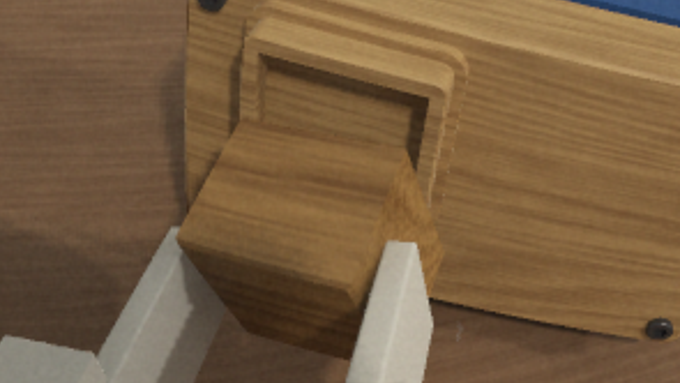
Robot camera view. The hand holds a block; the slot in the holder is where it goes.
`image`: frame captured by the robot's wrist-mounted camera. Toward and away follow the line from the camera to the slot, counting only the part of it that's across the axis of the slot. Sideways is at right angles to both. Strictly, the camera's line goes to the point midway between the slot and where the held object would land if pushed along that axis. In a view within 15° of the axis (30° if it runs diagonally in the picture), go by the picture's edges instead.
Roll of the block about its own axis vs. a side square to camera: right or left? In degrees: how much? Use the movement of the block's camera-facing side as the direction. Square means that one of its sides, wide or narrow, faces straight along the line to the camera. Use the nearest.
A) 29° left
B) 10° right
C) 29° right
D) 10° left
A
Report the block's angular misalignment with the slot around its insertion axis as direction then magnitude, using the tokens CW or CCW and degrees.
CCW 16
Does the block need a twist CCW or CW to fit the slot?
It needs a 16° twist CW.
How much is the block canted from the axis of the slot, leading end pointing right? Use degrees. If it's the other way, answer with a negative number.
1
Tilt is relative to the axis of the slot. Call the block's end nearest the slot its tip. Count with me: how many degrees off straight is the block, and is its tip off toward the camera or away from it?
20 degrees, toward the camera.
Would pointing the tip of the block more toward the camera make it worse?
Yes
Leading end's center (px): (346, 186)
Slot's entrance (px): (333, 147)
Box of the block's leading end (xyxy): [247, 119, 440, 245]
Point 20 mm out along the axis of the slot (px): (299, 220)
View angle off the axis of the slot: 39°
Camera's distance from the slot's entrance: 15.0 cm
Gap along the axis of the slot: 9.5 mm
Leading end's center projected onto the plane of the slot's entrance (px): (360, 152)
